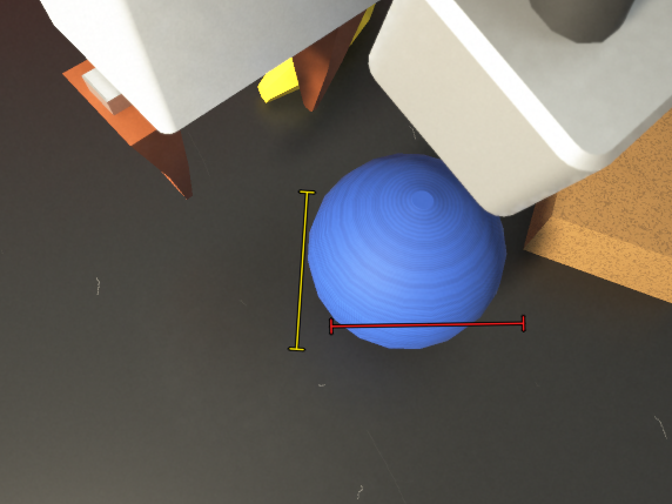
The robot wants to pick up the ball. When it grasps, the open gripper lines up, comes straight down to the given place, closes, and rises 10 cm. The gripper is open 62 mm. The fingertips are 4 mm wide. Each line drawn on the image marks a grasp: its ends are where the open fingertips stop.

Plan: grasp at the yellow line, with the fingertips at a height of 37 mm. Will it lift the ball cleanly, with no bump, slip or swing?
No.
